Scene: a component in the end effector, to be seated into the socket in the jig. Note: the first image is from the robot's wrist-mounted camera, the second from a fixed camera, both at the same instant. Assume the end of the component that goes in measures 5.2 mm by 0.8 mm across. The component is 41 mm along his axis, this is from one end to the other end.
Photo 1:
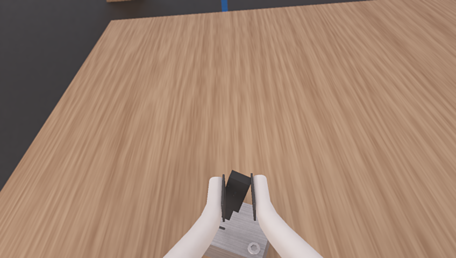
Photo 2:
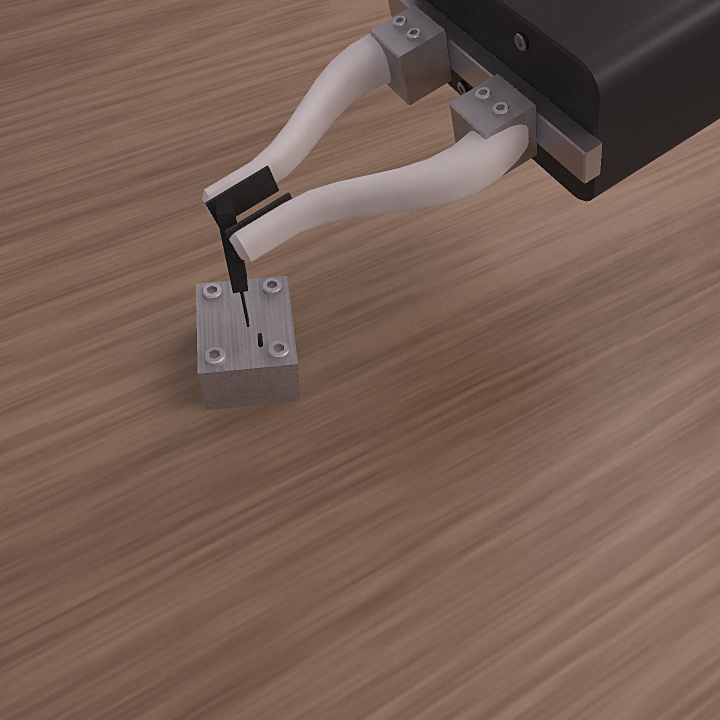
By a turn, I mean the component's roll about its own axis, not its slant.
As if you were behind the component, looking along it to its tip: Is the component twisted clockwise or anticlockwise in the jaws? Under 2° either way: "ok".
clockwise
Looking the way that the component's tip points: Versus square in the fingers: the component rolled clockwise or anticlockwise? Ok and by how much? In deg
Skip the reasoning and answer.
clockwise, 20.9°
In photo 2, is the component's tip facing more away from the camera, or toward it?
away
